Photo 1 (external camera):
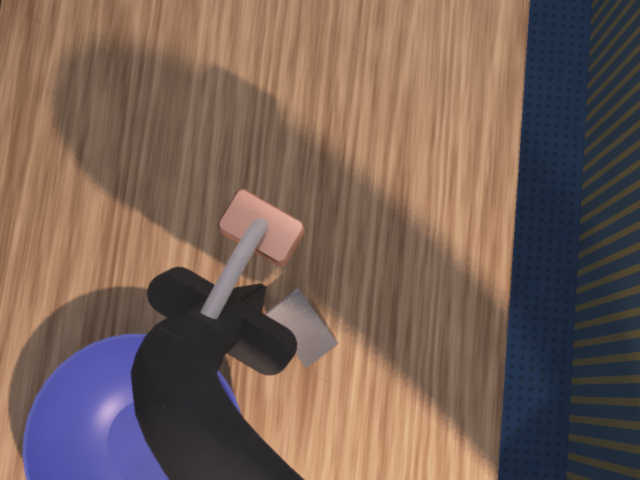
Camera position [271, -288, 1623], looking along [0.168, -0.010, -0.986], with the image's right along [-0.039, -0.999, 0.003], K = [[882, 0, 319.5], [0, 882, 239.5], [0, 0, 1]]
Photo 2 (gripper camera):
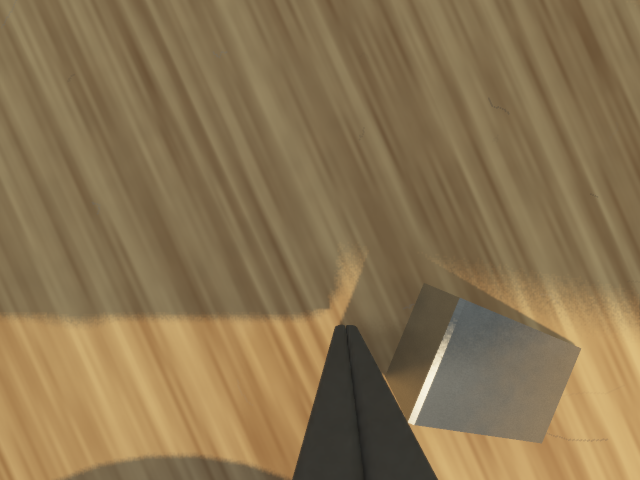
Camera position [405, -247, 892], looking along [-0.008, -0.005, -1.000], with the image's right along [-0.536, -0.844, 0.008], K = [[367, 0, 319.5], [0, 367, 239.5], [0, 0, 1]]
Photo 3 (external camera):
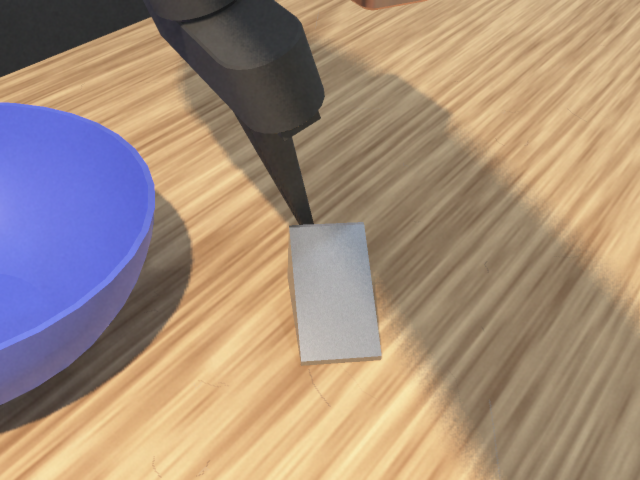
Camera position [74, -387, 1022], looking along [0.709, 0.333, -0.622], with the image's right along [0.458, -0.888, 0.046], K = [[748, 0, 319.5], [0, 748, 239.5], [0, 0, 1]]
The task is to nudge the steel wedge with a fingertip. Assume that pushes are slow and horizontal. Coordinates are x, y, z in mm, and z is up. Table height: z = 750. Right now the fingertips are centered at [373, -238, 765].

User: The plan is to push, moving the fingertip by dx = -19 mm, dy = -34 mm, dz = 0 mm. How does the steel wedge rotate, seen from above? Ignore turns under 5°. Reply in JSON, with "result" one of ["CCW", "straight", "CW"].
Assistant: {"result": "CW"}

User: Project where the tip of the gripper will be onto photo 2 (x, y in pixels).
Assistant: [457, 323]
